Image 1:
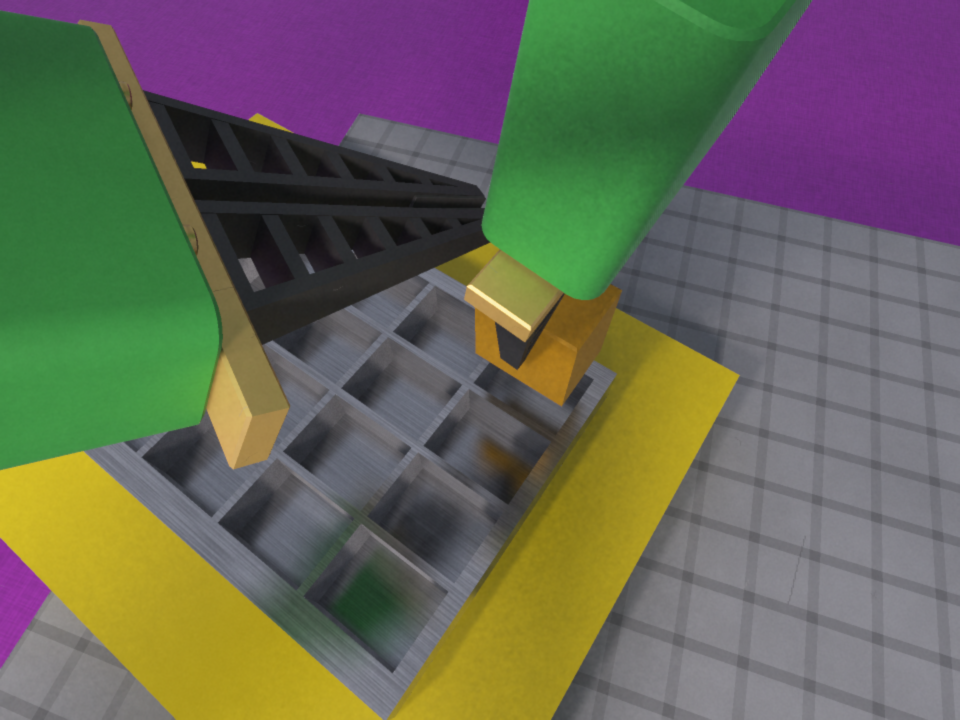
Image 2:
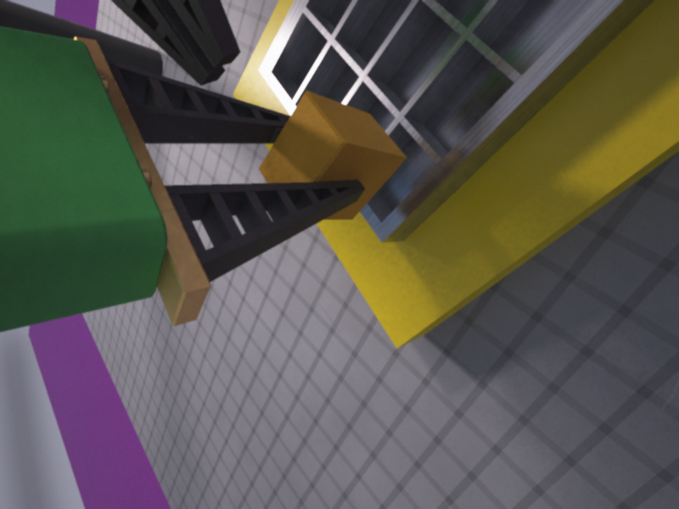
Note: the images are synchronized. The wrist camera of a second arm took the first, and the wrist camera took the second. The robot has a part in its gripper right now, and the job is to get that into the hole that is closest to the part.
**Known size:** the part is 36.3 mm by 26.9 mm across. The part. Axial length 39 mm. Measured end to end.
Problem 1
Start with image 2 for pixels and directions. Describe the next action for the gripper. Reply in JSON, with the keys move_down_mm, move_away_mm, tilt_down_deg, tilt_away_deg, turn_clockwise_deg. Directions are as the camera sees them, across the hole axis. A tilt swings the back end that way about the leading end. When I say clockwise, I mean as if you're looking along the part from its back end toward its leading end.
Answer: {"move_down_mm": 0.1, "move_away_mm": 0.1, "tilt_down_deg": 0, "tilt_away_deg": 0, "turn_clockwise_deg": 0}
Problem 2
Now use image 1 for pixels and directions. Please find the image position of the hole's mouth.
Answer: (533, 381)
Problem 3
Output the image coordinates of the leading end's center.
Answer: (537, 353)
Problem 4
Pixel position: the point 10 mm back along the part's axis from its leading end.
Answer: (540, 339)
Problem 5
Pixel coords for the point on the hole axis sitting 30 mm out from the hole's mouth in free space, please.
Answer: (539, 343)
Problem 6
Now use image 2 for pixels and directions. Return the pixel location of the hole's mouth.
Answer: (390, 173)
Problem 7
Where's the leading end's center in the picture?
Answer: (362, 168)
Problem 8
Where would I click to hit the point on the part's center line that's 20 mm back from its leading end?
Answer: (331, 163)
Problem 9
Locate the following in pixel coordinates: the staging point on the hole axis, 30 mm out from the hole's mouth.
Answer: (351, 166)
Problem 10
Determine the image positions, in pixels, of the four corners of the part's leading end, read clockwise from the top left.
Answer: (371, 117), (405, 158), (353, 216), (325, 177)
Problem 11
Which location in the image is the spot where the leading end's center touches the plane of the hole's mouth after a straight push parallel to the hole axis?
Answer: (390, 173)
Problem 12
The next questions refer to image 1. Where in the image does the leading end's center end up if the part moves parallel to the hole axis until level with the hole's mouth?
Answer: (533, 381)
